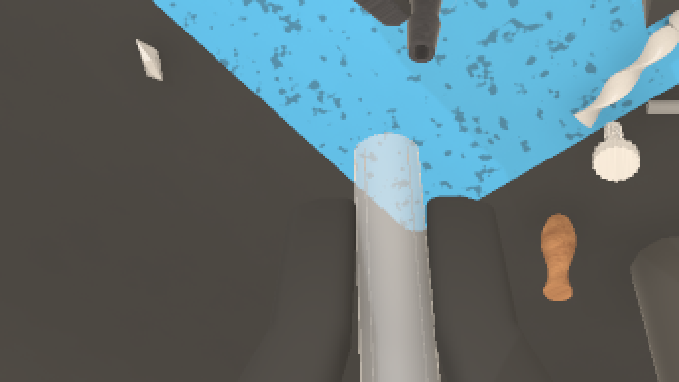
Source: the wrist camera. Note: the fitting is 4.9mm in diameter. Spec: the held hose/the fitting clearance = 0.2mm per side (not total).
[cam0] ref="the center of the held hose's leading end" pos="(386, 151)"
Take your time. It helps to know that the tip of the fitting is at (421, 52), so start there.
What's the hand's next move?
Swing the held hose's tail end 9° left and 9° towards the camera, pivoting on its leading end. Shift the held hose 3.1 mm right and 0.6 mm away from the camera. Then guide it straight on.
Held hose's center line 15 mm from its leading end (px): (393, 266)
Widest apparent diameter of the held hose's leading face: 64 px
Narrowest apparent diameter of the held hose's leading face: 38 px
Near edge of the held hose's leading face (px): (388, 131)
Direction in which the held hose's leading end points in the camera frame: [-0.05, -0.83, 0.55]
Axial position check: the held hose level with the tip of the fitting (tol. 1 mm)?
No
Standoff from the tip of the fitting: 21.0 mm
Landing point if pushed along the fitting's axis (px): (399, 46)
